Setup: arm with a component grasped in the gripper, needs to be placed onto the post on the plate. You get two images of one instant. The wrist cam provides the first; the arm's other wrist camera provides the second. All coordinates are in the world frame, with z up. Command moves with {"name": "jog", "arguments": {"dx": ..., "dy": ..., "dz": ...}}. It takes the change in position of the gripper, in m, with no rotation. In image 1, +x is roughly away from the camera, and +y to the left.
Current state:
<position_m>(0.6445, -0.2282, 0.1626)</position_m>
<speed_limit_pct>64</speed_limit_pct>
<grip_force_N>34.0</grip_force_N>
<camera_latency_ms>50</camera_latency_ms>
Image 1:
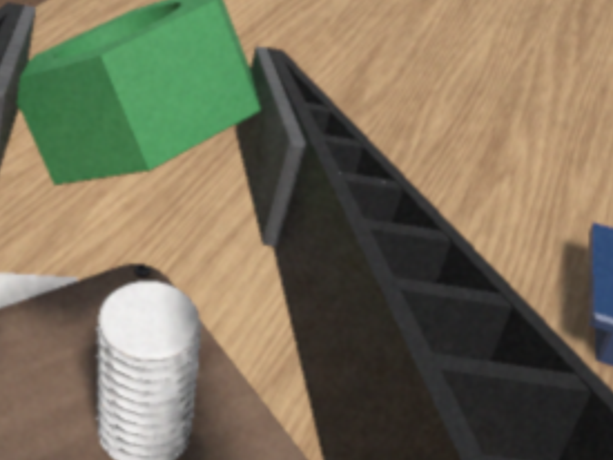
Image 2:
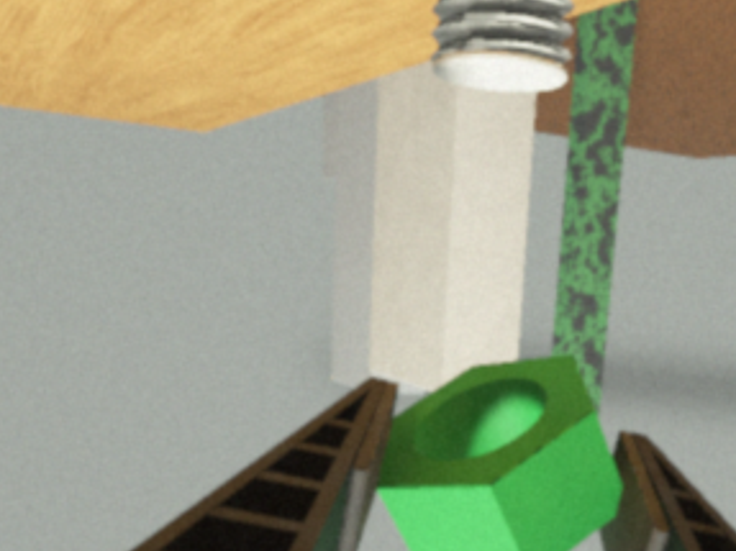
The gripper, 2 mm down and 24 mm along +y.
{"name": "jog", "arguments": {"dx": 0.0000, "dy": 0.0240, "dz": -0.0020}}
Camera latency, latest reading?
50 ms
